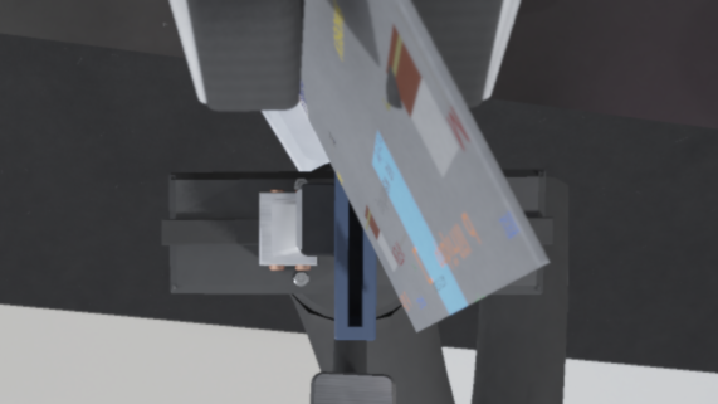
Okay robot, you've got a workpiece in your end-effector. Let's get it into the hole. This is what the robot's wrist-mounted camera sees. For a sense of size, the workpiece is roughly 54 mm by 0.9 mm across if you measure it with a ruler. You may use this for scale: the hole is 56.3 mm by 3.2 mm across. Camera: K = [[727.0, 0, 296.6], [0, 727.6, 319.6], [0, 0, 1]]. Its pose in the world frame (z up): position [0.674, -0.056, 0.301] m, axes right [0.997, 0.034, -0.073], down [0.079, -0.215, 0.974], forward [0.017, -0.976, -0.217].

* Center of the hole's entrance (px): (355, 192)
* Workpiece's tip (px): (354, 206)
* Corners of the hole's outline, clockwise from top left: (348, 55), (364, 55), (362, 327), (347, 326)
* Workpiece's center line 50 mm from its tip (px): (362, 114)
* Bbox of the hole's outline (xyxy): [347, 55, 364, 327]
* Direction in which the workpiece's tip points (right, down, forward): [0.06, 0.07, 1.00]
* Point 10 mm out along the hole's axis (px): (356, 187)
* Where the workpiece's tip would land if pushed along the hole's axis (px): (354, 211)
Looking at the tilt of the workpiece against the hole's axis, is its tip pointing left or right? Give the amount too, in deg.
Left, 1 degree
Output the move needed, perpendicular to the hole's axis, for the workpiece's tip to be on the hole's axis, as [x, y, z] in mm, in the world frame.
[0.0, 1.1, -3.7]
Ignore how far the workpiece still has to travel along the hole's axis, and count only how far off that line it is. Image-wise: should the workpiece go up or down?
Up
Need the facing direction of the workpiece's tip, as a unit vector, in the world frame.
[0.08, -0.99, -0.15]
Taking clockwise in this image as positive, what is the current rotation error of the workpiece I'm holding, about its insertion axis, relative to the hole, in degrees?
-27°
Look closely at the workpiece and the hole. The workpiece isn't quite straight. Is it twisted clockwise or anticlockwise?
anticlockwise
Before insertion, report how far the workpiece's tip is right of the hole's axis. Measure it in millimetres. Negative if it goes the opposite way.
-0.3
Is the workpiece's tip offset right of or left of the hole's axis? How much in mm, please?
Left, 0.3 mm
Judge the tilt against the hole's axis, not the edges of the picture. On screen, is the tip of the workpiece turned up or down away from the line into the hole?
down
